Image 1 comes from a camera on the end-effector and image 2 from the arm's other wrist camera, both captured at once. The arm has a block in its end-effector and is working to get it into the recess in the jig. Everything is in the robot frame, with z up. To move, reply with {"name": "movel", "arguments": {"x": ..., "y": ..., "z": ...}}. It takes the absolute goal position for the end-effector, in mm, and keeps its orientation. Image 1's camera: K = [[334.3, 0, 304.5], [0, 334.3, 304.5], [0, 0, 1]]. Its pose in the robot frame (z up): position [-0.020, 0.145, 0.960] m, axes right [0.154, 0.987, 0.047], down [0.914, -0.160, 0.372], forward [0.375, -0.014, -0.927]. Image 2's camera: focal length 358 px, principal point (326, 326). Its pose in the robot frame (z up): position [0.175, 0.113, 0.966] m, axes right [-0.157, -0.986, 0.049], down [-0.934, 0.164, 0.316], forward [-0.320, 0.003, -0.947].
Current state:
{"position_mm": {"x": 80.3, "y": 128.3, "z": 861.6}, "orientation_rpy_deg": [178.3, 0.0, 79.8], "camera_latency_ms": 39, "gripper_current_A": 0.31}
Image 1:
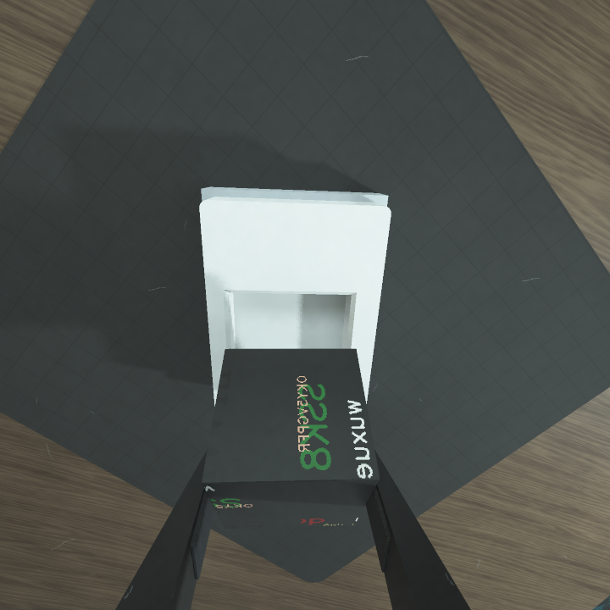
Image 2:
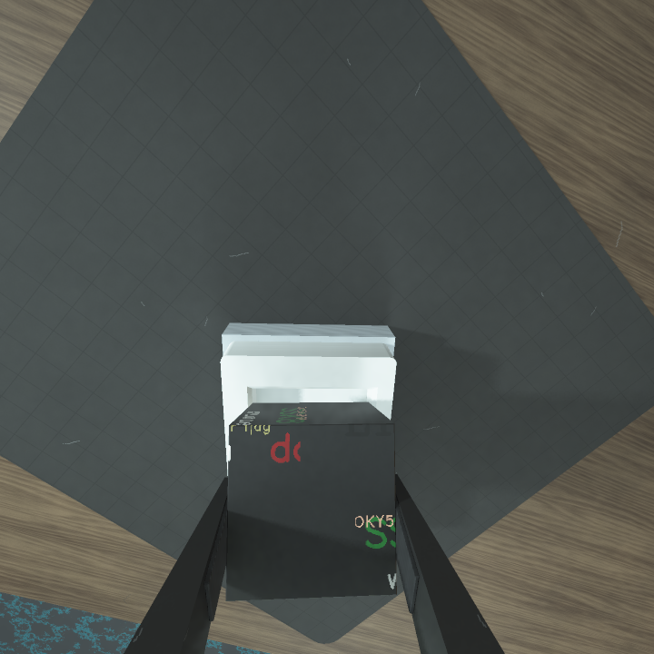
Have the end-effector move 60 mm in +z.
{"name": "movel", "arguments": {"x": 80.3, "y": 128.3, "z": 921.6}}
